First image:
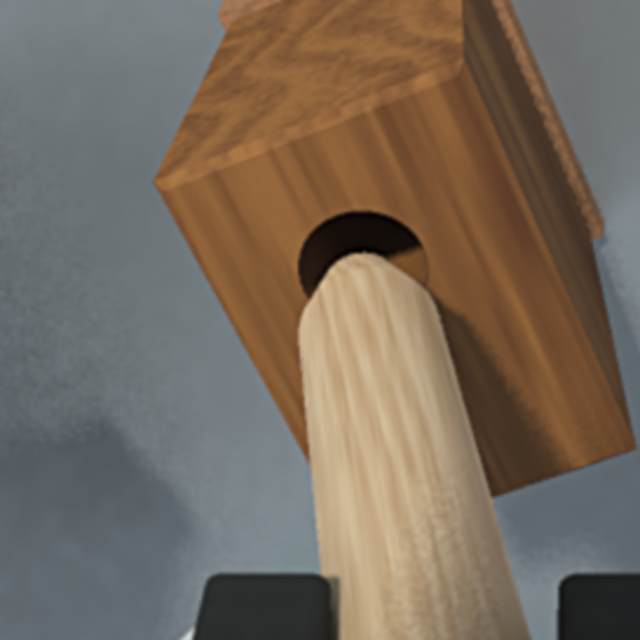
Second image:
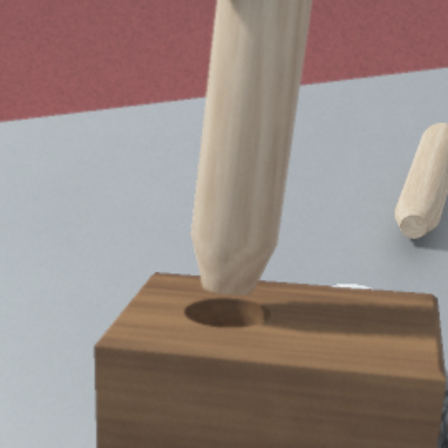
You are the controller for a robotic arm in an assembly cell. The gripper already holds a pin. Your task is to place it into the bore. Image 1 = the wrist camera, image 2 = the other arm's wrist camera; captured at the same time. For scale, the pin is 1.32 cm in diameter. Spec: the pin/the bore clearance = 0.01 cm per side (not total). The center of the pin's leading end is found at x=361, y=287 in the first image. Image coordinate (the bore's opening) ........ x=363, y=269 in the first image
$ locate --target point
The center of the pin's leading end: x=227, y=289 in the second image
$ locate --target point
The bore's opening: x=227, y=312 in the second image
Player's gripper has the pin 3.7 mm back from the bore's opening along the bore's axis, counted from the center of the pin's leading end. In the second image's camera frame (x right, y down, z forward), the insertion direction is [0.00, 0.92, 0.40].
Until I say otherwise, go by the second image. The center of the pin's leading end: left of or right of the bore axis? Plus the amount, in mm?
0.0 mm
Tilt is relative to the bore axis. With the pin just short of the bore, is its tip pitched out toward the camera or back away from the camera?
Out toward the camera
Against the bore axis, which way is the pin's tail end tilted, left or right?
right
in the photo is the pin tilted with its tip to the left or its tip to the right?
left
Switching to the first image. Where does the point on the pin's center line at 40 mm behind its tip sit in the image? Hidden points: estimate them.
x=416, y=579
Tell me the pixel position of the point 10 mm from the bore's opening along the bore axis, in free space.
x=356, y=322
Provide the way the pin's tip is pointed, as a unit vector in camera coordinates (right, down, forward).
[-0.15, -0.35, 0.92]
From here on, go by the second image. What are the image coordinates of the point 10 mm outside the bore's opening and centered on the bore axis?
x=229, y=250
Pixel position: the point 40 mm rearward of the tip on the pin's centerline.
x=263, y=12
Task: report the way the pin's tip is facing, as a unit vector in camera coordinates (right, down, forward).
[-0.10, 0.95, 0.28]
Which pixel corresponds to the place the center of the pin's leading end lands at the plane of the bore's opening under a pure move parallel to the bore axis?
x=226, y=312
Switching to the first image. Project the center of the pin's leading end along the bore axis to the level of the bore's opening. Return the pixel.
x=363, y=269
